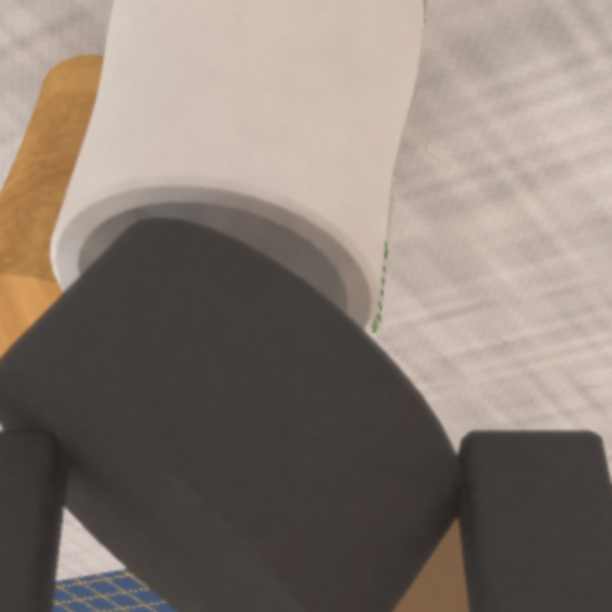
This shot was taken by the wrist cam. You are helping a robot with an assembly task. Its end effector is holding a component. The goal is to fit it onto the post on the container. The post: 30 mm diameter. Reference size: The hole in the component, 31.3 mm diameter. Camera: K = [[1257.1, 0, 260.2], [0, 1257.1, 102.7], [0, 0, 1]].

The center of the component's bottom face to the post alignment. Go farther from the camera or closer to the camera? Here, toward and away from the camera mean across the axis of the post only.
farther
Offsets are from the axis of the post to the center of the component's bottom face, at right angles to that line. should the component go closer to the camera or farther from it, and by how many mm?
farther from the camera, 2.6 mm
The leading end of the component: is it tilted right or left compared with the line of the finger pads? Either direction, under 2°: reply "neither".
right
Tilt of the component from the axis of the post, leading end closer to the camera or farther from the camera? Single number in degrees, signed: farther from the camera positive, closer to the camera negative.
-9
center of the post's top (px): [211, 289]
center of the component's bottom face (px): [283, 374]
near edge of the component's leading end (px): [293, 270]
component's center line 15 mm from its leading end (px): [166, 516]
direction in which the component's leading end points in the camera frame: [0.61, -0.63, 0.48]
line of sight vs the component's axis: 69°
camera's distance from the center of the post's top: 11.4 cm
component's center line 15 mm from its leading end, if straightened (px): [255, 547]
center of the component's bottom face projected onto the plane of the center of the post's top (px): [296, 288]
